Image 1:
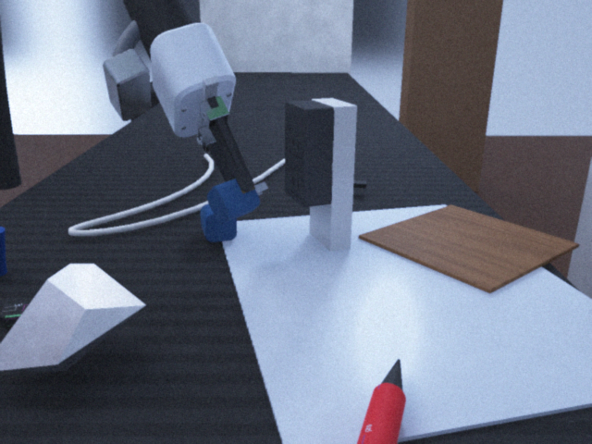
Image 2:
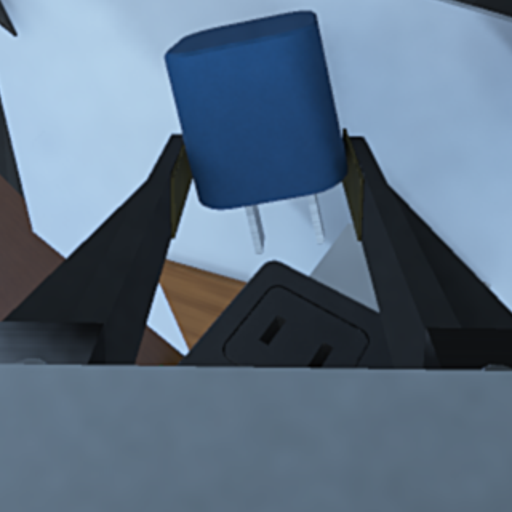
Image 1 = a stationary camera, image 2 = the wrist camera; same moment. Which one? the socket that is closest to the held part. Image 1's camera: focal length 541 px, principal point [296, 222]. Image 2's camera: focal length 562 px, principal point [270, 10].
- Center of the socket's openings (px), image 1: [295, 182]
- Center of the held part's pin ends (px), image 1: [263, 187]
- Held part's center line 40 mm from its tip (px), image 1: [223, 203]
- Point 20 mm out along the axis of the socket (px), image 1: [273, 184]
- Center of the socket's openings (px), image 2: [295, 343]
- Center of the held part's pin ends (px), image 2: [290, 241]
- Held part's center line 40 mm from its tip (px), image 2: [249, 56]
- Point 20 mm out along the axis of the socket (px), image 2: [289, 279]
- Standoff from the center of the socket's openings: 29 mm
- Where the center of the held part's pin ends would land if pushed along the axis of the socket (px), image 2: [299, 337]
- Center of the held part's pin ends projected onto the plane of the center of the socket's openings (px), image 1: [295, 184]
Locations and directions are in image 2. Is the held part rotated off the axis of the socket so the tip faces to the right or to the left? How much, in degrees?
Right, 7°
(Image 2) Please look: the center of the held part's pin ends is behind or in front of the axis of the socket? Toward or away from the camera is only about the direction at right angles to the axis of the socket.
Behind
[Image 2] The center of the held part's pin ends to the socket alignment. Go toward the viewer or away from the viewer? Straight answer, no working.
Toward
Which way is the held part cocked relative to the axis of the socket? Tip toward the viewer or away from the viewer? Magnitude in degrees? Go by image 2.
Toward, 17°
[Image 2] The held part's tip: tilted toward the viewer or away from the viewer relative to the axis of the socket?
Toward
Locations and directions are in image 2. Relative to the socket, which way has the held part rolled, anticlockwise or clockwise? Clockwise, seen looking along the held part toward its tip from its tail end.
Anticlockwise
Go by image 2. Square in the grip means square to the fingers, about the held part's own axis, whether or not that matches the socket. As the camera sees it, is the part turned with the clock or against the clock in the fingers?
with
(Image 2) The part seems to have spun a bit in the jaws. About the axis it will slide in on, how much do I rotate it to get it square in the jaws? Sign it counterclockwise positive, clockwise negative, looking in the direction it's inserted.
3°
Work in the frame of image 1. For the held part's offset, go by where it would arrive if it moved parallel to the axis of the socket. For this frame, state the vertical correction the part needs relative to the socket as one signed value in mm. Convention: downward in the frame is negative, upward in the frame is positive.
+2 mm
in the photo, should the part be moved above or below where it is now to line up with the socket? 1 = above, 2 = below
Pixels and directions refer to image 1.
1
